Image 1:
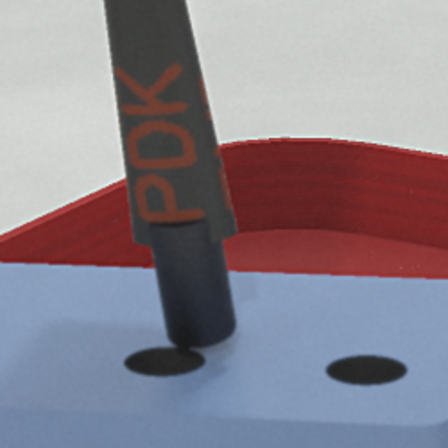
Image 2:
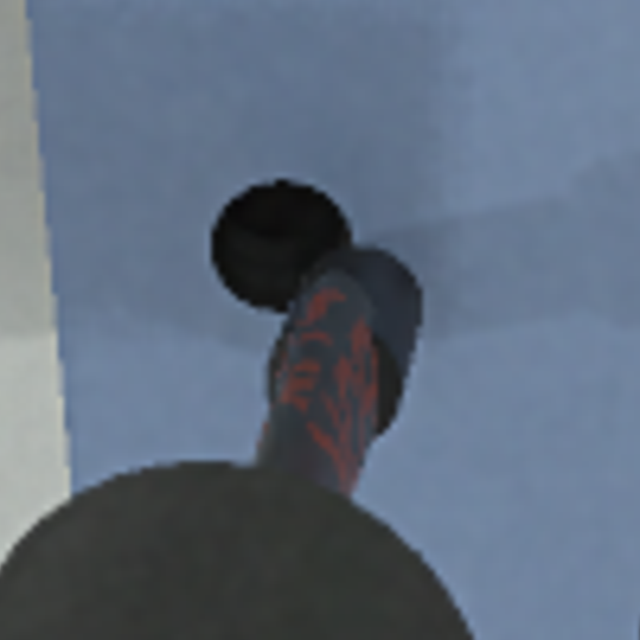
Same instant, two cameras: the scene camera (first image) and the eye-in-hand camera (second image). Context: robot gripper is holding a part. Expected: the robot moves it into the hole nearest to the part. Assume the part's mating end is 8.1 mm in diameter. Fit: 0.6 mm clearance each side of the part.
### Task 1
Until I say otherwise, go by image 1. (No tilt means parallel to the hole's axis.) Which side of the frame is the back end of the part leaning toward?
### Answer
Left
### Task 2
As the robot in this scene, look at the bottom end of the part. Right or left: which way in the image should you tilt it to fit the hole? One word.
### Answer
left
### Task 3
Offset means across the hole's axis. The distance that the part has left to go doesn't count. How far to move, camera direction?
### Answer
4.1 mm toward the camera.
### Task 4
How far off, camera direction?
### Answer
4.1 mm too far from the camera.
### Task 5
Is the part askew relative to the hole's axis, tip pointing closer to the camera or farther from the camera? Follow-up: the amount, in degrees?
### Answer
7° farther
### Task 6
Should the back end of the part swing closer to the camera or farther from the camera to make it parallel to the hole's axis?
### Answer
Farther
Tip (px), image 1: (202, 332)
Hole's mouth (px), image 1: (164, 361)
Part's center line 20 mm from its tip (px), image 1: (174, 172)
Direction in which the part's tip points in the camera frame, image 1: [0.13, 0.92, 0.37]
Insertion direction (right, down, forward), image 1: [0.01, 0.97, 0.26]
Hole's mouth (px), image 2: (281, 247)
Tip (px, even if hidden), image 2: (360, 303)
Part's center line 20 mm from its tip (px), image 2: (323, 414)
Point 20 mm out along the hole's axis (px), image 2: (284, 384)
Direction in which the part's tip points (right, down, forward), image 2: [0.19, -0.24, 0.95]
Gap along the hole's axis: 1.8 mm
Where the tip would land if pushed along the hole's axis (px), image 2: (359, 292)
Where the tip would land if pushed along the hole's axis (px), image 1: (202, 347)
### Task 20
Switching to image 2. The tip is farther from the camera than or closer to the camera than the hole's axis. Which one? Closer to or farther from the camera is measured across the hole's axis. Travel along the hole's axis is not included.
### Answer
Farther
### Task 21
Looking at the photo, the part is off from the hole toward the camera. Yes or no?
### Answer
No
